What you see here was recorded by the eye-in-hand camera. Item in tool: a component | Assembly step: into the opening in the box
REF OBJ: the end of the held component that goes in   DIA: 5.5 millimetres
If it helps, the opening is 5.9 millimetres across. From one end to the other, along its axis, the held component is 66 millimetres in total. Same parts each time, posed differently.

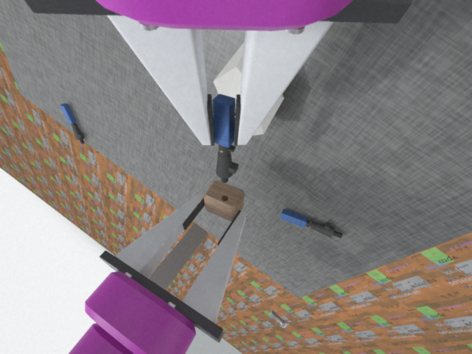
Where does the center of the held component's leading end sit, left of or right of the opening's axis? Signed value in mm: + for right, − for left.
0.0
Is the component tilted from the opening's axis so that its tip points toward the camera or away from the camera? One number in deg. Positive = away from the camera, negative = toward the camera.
0
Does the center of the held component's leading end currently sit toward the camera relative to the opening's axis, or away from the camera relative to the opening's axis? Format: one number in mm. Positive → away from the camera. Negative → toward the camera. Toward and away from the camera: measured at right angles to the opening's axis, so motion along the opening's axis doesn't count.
0.0
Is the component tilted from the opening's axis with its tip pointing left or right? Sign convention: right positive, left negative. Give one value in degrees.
0
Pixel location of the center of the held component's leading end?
(224, 180)

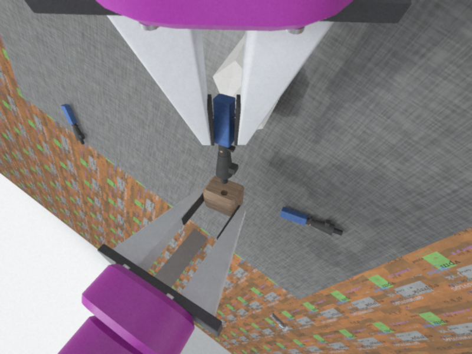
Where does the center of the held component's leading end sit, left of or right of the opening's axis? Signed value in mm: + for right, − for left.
0.2
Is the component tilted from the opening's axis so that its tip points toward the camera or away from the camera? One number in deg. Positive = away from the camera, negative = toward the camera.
0
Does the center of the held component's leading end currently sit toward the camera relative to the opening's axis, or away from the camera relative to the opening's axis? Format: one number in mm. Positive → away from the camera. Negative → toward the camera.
-4.7
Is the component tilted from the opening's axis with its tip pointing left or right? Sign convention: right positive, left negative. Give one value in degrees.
0
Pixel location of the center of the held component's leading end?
(224, 181)

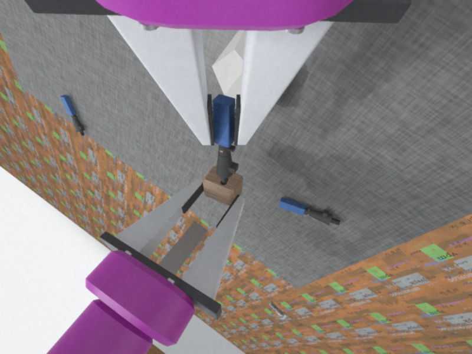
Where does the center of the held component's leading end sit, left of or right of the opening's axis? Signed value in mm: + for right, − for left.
1.0
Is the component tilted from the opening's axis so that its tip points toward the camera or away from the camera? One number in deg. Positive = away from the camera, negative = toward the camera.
0
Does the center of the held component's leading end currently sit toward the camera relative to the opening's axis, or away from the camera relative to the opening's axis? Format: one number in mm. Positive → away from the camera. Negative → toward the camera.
-11.0
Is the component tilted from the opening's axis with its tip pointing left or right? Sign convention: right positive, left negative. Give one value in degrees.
0
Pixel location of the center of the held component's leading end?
(224, 179)

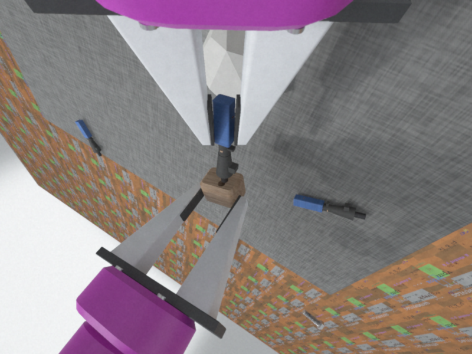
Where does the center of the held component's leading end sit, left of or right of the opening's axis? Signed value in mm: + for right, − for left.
3.0
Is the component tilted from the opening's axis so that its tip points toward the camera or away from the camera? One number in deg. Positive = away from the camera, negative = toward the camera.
4
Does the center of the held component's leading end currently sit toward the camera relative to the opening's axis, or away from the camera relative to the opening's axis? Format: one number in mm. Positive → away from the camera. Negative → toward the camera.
-1.5
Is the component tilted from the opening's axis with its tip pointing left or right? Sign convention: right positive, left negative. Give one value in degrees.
-9
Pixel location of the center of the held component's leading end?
(224, 180)

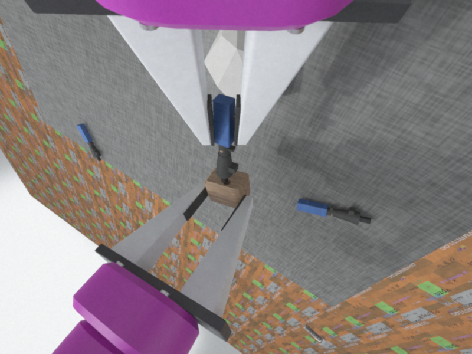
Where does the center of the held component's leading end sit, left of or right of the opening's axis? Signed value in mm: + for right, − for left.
-1.3
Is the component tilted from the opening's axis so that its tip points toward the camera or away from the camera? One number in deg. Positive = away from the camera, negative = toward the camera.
6
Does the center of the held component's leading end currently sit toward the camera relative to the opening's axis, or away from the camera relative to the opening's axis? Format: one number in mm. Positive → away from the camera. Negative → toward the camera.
0.3
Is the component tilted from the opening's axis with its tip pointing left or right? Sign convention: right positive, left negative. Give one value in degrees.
-7
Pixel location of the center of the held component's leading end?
(224, 180)

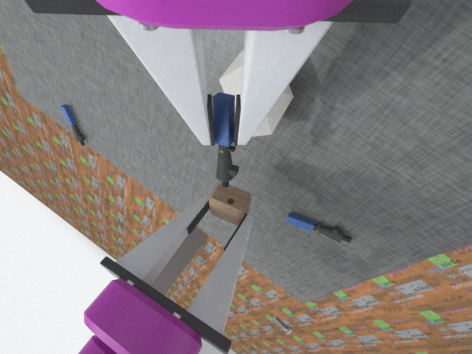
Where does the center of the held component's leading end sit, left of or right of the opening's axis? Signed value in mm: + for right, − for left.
-4.6
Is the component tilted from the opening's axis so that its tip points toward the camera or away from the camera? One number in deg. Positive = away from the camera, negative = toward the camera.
-7
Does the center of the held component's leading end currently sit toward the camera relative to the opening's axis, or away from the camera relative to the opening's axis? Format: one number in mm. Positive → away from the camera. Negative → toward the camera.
1.2
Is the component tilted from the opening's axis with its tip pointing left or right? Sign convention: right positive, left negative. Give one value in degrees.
0
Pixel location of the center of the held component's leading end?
(225, 185)
